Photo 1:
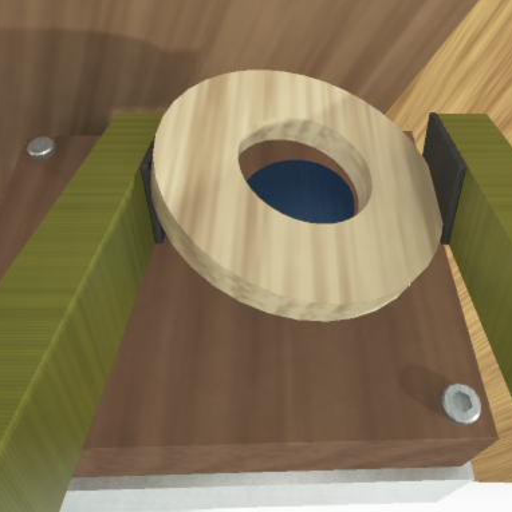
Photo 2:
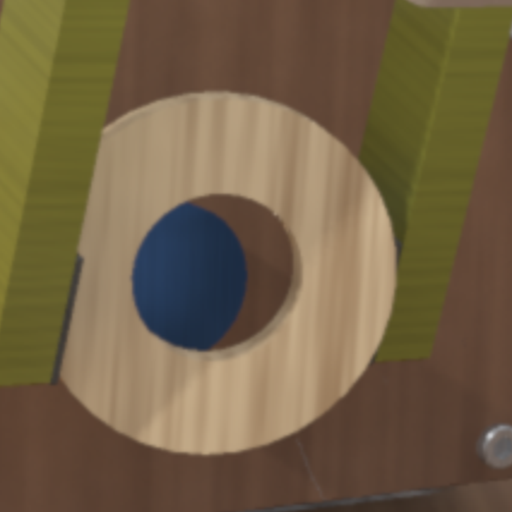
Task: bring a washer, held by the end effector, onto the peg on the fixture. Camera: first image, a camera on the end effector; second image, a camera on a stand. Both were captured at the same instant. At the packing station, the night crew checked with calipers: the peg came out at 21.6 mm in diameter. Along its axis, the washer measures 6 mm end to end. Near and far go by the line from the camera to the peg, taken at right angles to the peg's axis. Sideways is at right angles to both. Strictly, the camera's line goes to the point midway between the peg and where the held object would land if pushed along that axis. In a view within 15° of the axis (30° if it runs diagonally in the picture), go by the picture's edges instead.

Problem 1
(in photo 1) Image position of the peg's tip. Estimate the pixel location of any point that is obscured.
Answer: (296, 202)

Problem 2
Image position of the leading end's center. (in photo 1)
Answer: (296, 187)

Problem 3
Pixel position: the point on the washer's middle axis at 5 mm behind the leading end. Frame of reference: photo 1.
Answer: (305, 168)

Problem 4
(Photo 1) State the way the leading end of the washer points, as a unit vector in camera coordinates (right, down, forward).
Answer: [-0.28, 0.63, 0.72]

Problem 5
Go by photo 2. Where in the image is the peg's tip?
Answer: (174, 284)

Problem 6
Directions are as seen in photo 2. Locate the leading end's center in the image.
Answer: (209, 268)

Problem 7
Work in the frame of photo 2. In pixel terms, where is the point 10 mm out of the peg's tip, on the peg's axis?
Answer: (209, 299)

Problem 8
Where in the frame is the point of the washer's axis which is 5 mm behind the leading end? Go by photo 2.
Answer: (216, 276)

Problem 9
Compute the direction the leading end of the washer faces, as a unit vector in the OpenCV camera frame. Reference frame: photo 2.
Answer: [-0.35, -0.19, 0.92]

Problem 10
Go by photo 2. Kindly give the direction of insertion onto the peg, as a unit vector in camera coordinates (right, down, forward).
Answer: [-0.60, -0.18, 0.78]

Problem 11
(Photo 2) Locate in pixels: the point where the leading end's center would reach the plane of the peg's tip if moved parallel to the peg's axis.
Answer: (177, 255)

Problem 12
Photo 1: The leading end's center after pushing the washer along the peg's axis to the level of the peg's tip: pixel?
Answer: (295, 219)

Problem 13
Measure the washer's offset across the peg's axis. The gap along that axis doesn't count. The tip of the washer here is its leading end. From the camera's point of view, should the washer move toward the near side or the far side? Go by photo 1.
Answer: Toward the far side.

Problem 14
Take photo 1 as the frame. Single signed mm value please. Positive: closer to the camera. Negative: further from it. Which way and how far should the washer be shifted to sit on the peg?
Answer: -3.9

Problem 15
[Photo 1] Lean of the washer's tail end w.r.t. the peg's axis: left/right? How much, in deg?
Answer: 16.1° right

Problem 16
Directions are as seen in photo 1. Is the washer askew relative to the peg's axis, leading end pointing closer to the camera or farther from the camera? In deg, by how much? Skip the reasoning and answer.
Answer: 1.4° closer
